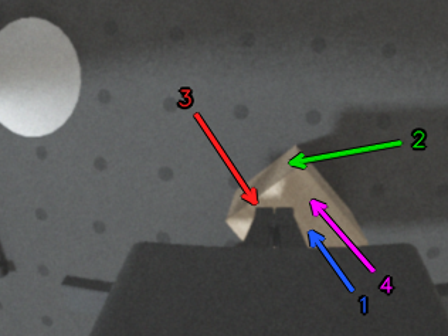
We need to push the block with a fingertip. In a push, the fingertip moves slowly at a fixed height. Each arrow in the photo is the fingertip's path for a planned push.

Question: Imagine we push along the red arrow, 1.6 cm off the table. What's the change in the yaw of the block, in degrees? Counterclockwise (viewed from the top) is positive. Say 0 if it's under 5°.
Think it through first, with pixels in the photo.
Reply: The push goes from (196, 115) to (254, 202).
In the photo, it goes mostly down.
The center of mass is at (295, 216). Projected to the push's height, it's at (294, 209).
The push's line passes left of the center of mass.
Pushing down, left of the center of mass, turns it counterclockwise.
Answer: 31
